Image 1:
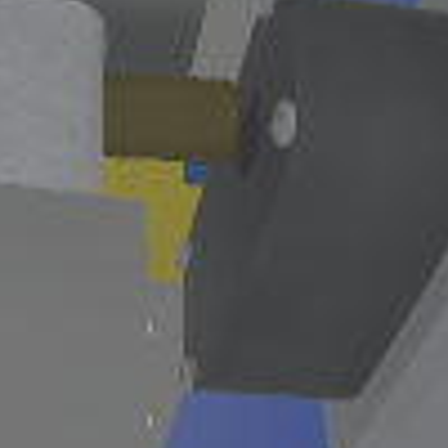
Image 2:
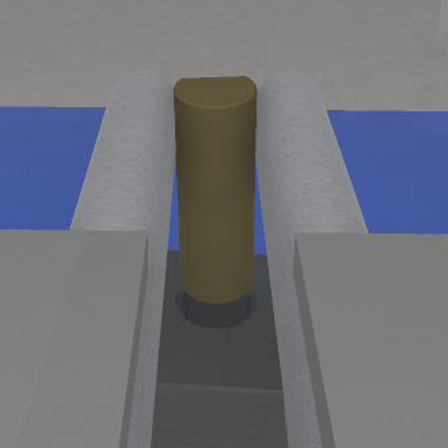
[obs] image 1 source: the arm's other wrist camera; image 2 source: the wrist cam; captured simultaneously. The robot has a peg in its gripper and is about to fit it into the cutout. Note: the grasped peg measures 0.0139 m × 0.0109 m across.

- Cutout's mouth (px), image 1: [247, 134]
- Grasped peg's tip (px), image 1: [228, 121]
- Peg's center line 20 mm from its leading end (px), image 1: [108, 114]
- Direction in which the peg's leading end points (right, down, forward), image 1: [0.99, 0.06, 0.16]
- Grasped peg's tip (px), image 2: [216, 279]
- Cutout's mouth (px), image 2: [216, 301]
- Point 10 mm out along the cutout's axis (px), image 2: [217, 257]
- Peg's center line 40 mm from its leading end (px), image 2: [215, 95]
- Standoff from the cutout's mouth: 3.2 mm
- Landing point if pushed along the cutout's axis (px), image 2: [216, 293]
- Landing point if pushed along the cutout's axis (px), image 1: [246, 123]

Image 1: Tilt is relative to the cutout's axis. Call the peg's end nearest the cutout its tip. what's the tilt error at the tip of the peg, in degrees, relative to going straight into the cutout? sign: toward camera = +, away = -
-3°

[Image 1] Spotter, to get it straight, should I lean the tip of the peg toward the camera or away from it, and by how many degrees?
Toward the camera, 3°

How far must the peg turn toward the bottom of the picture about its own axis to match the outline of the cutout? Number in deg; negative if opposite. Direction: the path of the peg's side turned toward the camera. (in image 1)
7

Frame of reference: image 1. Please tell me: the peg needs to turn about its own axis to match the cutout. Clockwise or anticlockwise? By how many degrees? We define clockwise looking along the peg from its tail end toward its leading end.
Clockwise, 7 degrees

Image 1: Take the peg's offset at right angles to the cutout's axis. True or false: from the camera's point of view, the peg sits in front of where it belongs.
False

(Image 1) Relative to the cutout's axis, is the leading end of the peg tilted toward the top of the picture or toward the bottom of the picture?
Up

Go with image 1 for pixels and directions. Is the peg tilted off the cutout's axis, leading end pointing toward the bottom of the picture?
No

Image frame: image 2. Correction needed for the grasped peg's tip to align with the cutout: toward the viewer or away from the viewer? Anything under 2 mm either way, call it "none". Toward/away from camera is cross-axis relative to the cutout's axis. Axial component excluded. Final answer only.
Toward
